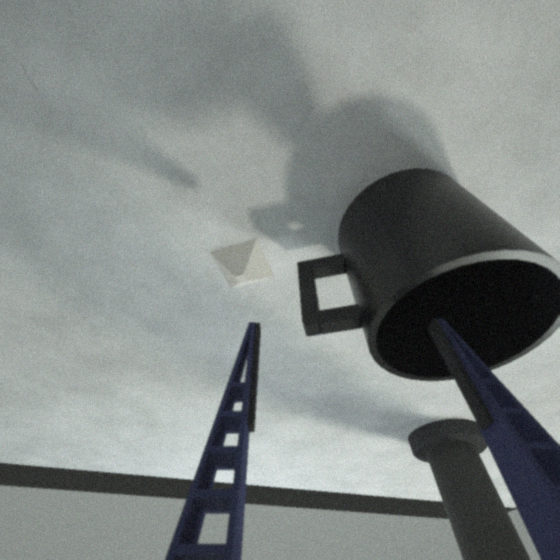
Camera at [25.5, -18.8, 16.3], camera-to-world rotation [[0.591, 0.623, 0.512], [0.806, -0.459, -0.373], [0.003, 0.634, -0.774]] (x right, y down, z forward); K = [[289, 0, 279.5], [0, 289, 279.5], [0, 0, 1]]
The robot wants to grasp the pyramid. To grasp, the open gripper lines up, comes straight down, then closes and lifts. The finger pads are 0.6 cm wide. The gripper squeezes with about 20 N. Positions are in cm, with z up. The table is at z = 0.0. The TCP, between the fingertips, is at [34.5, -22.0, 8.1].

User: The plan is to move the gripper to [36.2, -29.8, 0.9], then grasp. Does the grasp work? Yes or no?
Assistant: No

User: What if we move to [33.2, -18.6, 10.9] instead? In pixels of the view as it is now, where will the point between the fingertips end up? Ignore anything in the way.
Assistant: [446, 329]

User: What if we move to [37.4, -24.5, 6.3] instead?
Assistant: [323, 347]

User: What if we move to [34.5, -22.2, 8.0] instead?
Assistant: [341, 325]
